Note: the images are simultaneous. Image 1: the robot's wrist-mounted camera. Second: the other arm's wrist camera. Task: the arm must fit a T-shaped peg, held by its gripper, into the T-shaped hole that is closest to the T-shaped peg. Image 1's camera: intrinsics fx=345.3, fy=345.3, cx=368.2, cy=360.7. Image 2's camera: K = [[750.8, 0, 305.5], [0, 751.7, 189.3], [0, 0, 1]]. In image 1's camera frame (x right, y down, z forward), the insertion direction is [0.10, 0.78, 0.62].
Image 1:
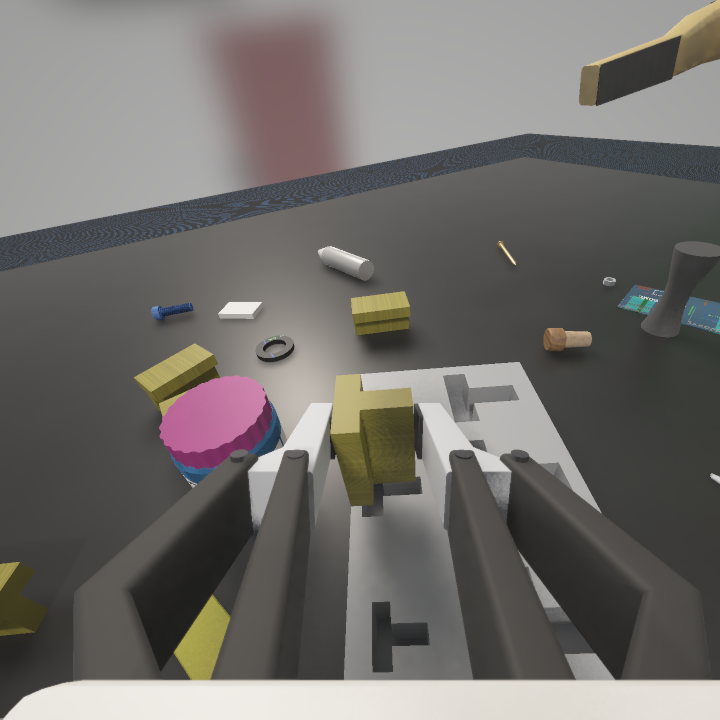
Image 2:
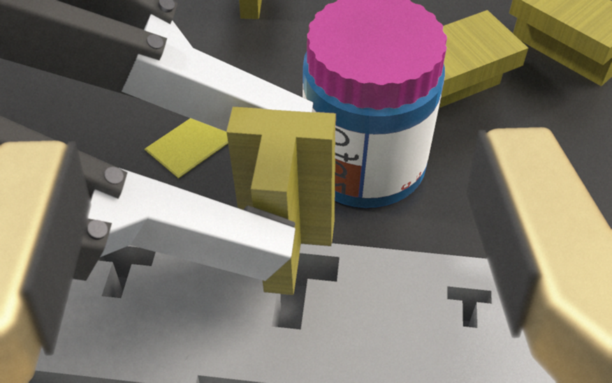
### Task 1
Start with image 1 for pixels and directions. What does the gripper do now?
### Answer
Move the T-shaped peg 3.4 mm right and 2.5 mm to the far side. Then push it straight in.
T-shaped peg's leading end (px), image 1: (383,474)
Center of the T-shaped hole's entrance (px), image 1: (391,486)
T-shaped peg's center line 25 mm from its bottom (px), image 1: (378,442)
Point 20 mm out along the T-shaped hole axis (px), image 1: (389,463)
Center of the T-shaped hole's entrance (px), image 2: (292,289)
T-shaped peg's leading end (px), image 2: (284,254)
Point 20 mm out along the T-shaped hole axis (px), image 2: (291,256)
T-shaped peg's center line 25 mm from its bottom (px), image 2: (281,207)
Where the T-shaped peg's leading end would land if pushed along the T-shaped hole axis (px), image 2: (285,280)
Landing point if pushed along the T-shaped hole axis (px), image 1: (385,492)
